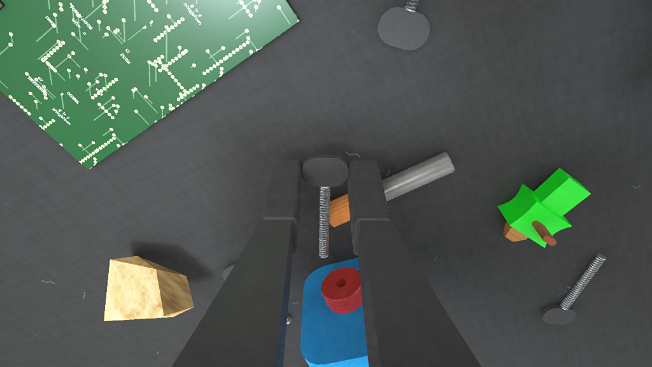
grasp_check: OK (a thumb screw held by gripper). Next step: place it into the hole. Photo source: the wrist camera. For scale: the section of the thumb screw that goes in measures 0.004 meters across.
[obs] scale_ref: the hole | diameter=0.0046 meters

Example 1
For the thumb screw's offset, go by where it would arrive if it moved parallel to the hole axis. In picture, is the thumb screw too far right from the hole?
No

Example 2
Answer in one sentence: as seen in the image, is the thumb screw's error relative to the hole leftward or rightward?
Its error is leftward.

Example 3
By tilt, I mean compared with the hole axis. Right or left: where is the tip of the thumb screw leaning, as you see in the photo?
left

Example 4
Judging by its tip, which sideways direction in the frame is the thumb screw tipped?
Left

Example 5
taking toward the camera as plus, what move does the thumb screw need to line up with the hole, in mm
+6.4 mm

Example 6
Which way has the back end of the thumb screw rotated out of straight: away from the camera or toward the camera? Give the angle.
Toward the camera, 6°

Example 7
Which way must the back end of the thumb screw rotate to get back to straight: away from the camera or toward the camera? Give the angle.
Away from the camera, 6°
